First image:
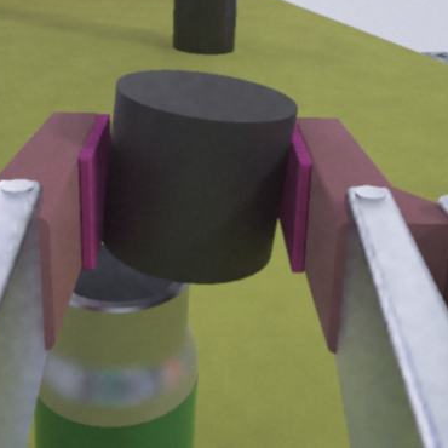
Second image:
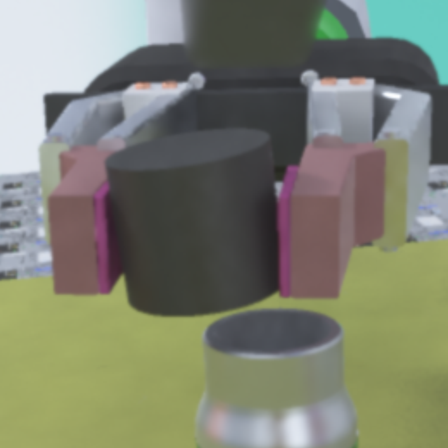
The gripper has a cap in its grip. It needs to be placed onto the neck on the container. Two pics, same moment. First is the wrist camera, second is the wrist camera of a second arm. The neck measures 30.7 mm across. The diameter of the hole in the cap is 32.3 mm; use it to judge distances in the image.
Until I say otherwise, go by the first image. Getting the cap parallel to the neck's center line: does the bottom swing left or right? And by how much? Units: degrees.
4.9 degrees right
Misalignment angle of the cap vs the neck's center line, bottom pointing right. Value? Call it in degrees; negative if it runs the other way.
-4.9
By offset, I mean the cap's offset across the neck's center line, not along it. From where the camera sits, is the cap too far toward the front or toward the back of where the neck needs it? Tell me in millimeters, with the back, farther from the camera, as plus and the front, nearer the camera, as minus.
-3.0 mm
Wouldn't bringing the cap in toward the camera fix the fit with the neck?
No
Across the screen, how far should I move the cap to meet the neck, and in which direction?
14.1 mm to the left
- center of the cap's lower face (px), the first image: x=186, y=240
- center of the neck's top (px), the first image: x=118, y=270
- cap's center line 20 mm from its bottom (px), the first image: x=199, y=149
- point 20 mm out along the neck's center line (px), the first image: x=119, y=182
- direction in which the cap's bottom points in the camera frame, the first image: [-0.14, 0.95, 0.29]
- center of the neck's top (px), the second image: x=272, y=330
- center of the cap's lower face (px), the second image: x=206, y=289
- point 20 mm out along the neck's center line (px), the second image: x=269, y=242
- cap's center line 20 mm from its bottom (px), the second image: x=194, y=201
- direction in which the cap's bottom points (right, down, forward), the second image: [0.16, 0.93, 0.33]
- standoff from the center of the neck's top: 8.8 mm
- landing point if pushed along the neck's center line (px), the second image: x=209, y=326
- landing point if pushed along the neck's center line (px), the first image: x=185, y=278
